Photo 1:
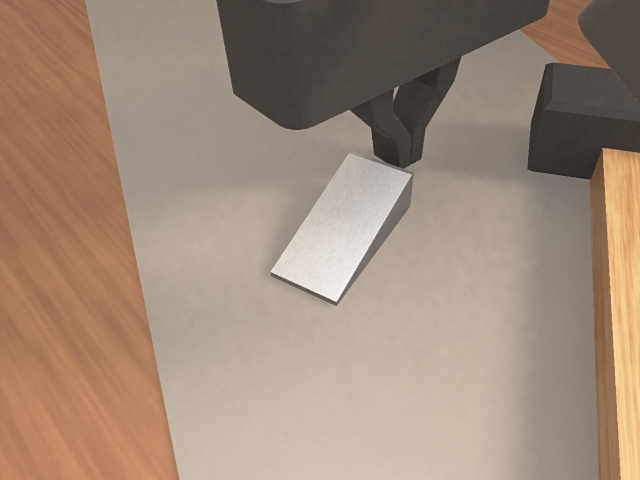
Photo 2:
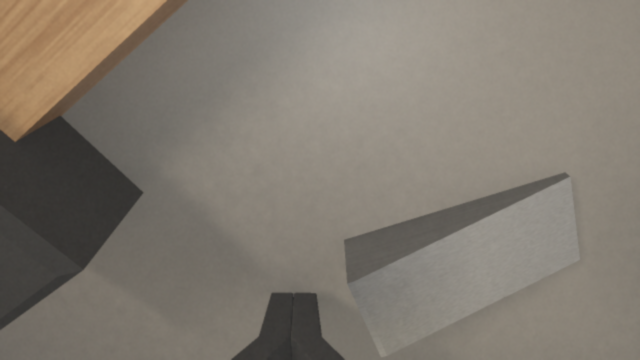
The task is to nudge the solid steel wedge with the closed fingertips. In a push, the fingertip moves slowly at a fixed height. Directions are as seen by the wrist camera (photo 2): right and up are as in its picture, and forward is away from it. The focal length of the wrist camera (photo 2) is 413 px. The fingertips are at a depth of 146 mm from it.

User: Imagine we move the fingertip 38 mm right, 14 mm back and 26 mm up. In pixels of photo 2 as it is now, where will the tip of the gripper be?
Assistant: [410, 244]

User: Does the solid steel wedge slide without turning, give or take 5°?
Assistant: No.

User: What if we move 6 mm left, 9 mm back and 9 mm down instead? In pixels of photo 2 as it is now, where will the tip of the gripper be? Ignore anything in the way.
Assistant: [275, 346]
